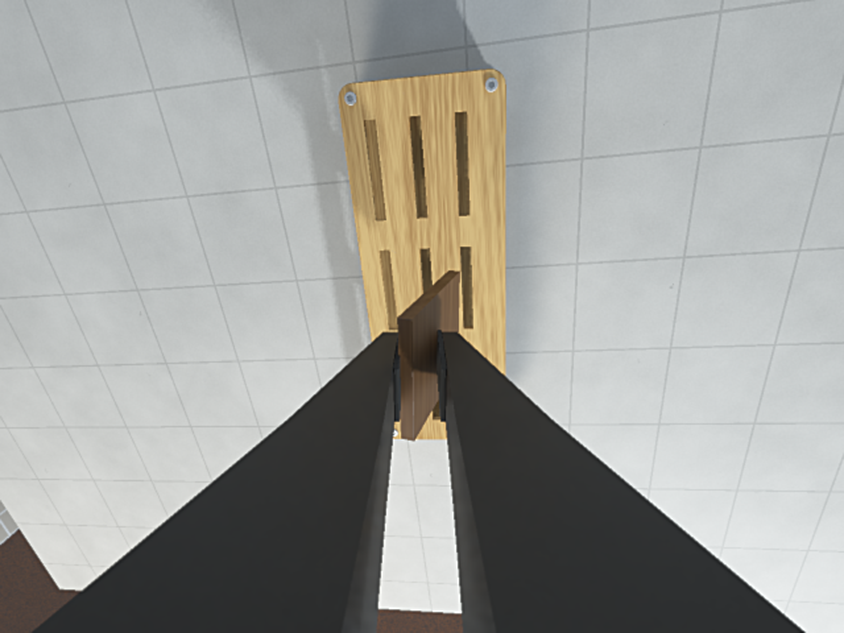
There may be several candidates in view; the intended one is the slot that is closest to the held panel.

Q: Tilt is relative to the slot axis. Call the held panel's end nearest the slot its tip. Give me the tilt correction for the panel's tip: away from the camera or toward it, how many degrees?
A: Toward the camera, 2°
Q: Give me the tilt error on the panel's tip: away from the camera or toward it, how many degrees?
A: Away from the camera, 2°
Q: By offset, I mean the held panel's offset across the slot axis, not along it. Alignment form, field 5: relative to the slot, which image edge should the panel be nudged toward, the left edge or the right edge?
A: Right edge
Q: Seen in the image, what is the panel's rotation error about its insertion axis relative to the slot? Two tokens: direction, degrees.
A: clockwise 3
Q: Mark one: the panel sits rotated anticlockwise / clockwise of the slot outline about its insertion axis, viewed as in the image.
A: clockwise
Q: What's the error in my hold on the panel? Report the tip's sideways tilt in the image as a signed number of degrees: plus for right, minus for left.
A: 13°
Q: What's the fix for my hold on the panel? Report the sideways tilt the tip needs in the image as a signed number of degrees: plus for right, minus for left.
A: -13°
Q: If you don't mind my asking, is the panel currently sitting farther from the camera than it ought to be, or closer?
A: farther
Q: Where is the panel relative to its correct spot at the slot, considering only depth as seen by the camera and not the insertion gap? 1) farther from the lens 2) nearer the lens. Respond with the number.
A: 1
